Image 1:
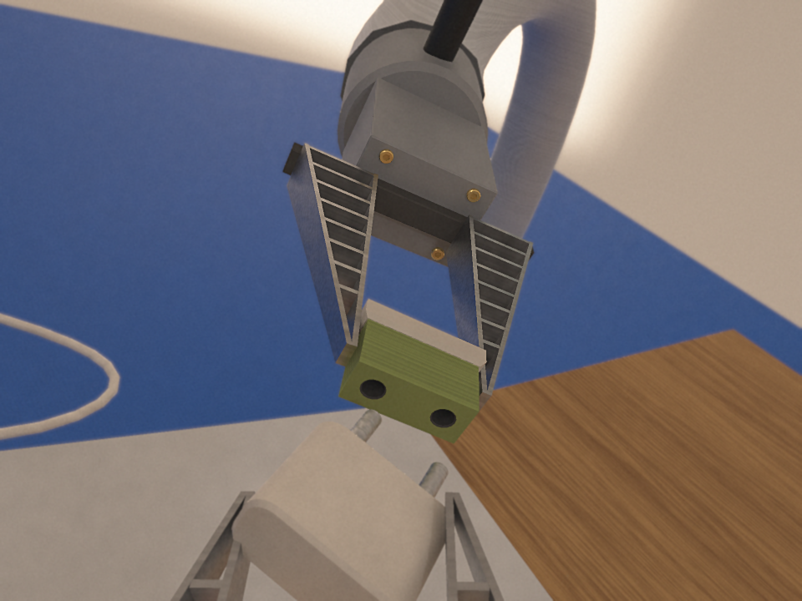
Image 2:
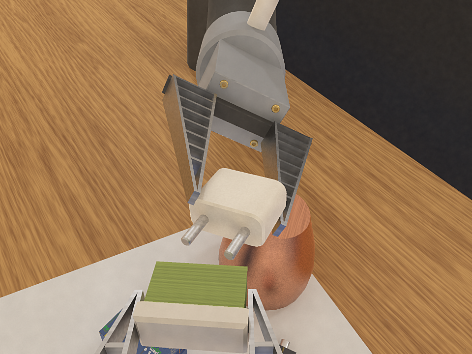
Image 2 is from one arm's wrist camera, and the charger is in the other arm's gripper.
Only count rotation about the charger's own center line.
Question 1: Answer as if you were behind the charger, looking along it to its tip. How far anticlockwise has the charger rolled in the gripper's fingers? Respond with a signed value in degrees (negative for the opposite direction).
-31
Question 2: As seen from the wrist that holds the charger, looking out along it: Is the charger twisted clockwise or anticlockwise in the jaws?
clockwise
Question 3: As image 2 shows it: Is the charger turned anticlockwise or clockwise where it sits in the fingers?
anticlockwise
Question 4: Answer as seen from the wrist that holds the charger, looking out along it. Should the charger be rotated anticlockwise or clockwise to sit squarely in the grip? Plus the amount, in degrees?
anticlockwise, 31°
